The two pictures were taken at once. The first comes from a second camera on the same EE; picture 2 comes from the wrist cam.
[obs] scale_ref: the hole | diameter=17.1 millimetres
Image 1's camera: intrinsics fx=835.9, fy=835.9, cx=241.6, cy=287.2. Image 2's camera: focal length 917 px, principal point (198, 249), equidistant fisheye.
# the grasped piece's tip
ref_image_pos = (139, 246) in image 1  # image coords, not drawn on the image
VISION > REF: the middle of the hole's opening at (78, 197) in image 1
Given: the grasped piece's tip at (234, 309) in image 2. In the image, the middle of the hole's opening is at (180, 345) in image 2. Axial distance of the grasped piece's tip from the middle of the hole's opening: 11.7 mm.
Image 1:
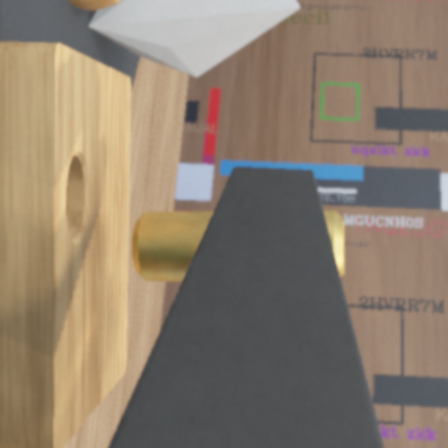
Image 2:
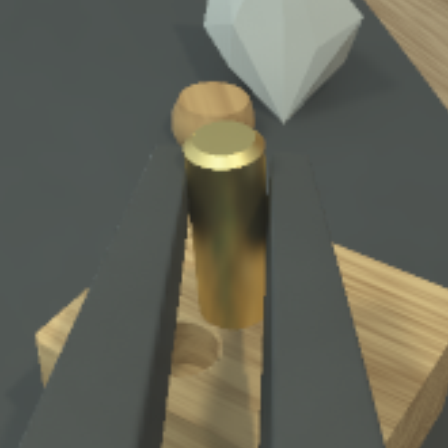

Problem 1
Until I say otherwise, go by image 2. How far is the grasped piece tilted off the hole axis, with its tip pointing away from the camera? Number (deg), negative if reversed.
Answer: 2
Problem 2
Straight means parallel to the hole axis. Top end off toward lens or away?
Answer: toward
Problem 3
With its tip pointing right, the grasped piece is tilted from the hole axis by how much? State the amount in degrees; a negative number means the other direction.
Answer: 5
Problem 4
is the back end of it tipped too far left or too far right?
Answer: left
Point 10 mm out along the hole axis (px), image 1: (126, 199)
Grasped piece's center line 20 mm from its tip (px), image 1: (232, 246)
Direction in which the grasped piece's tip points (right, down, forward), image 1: [-0.99, -0.01, 0.14]
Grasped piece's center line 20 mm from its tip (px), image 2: (230, 236)
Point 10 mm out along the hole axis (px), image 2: (180, 312)
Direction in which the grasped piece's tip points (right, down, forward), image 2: [0.07, 0.76, 0.65]
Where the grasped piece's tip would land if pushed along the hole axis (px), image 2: (233, 349)
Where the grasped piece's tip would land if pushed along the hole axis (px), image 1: (84, 244)
